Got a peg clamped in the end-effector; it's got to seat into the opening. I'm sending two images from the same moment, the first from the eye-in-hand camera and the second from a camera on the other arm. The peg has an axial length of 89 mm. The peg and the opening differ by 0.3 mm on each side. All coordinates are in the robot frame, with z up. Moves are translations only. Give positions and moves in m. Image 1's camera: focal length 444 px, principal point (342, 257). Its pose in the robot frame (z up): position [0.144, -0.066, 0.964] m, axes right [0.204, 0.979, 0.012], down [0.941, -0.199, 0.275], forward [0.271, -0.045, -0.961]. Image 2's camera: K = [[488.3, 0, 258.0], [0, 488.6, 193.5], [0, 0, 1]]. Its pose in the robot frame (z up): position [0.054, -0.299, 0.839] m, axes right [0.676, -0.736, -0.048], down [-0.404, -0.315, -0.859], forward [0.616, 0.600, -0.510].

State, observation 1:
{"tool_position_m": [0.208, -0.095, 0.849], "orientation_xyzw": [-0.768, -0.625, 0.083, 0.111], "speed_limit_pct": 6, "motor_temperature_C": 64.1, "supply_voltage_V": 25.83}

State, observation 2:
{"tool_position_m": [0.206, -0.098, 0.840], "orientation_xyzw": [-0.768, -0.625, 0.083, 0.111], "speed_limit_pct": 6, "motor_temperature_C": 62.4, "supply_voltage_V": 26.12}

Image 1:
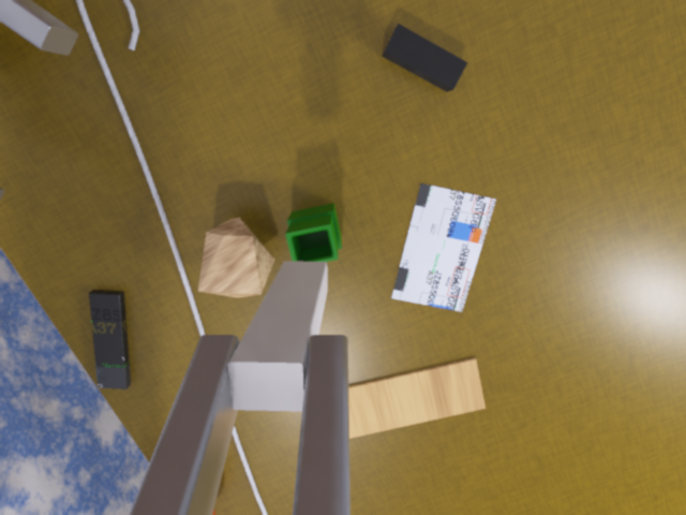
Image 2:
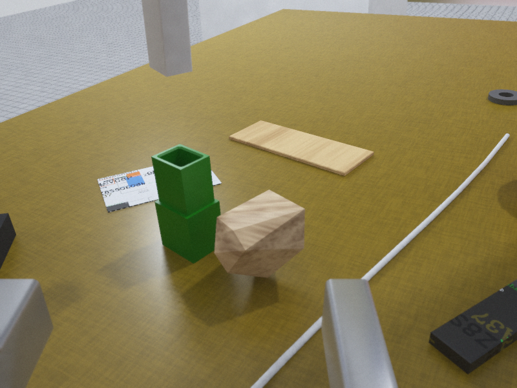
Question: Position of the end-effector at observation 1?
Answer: [0.208, -0.095, 0.849]
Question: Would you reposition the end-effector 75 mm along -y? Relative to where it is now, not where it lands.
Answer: [0.000, -0.075, 0.000]
